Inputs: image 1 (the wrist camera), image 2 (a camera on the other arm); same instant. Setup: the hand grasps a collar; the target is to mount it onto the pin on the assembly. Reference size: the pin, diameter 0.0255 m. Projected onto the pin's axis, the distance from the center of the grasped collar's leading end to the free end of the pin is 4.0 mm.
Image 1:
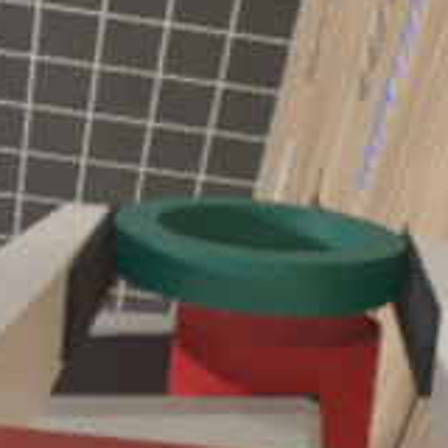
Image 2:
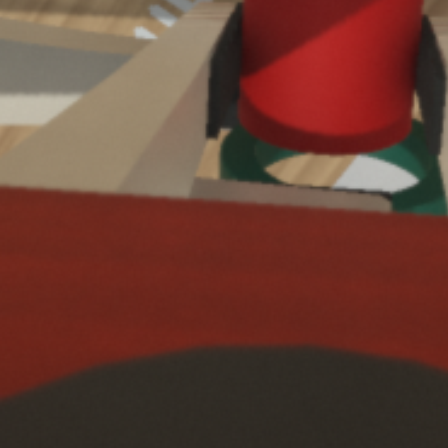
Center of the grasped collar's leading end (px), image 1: x=255, y=276
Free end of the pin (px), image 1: x=279, y=317
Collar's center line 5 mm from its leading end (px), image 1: x=259, y=237
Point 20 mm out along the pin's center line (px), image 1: x=295, y=156
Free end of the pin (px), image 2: x=325, y=116
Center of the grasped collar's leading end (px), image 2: x=343, y=152
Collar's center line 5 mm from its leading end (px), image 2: x=341, y=183
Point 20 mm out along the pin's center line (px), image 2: x=316, y=237
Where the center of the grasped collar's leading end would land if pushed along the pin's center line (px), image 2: x=345, y=127
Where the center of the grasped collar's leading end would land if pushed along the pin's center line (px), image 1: x=252, y=307
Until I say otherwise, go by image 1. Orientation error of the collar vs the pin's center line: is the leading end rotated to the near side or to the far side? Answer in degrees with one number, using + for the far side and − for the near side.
0
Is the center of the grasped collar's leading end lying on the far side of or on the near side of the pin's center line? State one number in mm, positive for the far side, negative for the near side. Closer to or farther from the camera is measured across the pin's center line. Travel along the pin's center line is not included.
+3.0
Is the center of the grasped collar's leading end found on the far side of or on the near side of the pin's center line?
Far side
